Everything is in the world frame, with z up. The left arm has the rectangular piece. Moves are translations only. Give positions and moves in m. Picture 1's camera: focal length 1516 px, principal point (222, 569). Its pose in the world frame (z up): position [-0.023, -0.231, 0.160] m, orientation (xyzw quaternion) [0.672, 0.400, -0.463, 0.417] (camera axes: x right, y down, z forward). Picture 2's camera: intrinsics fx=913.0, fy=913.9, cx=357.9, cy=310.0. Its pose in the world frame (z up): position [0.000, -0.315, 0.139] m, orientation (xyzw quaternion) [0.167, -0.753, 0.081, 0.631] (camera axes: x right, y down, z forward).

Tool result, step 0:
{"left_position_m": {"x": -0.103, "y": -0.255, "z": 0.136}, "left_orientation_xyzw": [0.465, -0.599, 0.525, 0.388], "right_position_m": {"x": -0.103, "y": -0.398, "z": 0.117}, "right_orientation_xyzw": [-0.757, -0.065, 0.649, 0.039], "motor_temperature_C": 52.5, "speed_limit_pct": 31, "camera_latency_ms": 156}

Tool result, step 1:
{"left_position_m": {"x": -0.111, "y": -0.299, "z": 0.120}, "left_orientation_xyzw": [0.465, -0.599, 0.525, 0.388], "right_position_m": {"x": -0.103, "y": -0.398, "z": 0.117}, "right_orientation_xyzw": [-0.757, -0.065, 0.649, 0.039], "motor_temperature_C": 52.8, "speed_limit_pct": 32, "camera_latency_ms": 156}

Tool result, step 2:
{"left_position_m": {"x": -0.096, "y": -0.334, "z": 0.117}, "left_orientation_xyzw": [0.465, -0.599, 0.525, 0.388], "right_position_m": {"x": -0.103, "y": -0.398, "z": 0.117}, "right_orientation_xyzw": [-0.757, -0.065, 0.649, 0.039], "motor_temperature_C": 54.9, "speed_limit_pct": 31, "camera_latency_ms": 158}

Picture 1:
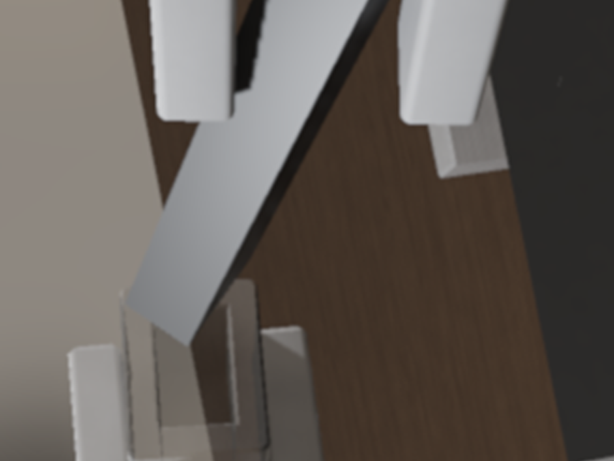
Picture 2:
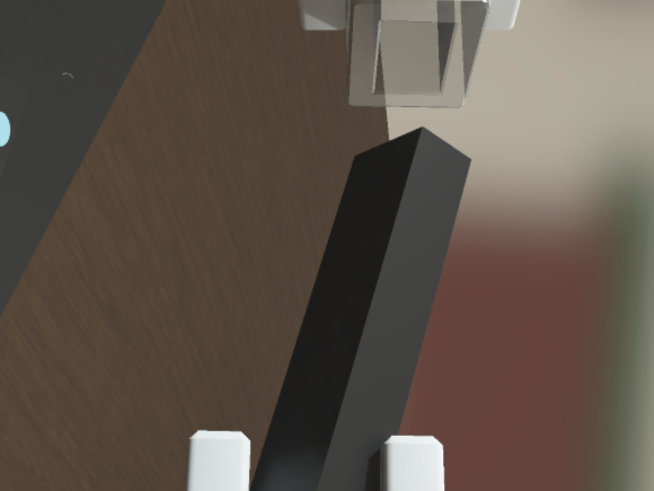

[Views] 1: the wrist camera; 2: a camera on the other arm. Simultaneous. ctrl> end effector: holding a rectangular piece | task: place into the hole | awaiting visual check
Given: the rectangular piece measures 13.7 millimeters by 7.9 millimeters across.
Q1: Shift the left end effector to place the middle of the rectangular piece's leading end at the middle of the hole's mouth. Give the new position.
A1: {"x": -0.091, "y": -0.345, "z": 0.116}
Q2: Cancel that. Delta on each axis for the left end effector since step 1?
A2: {"x": 0.015, "y": -0.035, "z": -0.003}
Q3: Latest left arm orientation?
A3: [0.465, -0.599, 0.525, 0.388]
